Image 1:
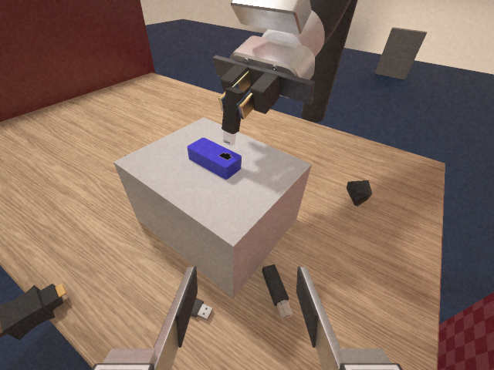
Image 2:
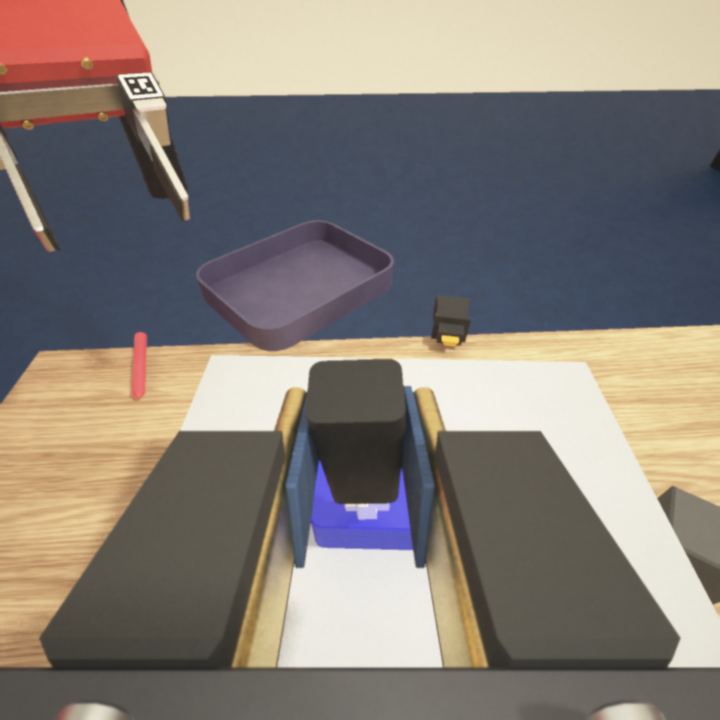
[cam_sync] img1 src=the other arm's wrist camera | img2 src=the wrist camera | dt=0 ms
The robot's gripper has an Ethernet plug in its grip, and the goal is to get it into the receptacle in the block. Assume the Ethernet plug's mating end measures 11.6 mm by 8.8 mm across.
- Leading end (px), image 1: [228, 143]
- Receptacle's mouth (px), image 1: [225, 156]
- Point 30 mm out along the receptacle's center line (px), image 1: [224, 131]
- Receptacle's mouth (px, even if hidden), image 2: [357, 486]
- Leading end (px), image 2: [367, 498]
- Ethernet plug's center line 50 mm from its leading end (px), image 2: [357, 407]
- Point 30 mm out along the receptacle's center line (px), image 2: [357, 431]
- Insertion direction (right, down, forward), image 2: [0.00, 0.70, 0.71]
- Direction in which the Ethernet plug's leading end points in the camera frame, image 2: [0.05, 0.60, 0.80]
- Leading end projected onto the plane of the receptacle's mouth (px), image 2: [366, 515]
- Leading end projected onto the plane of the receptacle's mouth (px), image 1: [228, 151]
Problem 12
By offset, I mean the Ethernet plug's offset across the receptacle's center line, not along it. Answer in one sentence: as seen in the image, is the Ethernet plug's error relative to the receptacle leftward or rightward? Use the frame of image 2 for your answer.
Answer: Its error is rightward.
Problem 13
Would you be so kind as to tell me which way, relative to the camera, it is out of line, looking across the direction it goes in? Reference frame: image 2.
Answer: Toward the camera
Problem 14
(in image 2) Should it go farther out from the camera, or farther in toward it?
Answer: Farther out from the camera, 9 mm.
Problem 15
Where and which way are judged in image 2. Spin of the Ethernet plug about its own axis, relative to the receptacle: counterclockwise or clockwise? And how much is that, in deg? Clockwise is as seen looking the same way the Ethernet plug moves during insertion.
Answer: Counterclockwise, 2°
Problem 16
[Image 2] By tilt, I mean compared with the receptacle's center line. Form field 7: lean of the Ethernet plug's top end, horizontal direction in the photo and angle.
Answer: Left, 3°
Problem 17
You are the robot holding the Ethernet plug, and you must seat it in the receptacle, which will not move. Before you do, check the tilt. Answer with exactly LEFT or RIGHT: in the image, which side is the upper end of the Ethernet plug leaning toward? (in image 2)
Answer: LEFT
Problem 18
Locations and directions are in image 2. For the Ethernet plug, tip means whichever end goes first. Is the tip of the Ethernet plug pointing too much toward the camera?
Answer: No
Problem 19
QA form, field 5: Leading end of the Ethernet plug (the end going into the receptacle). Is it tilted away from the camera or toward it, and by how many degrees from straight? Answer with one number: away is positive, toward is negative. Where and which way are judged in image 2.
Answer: 8°
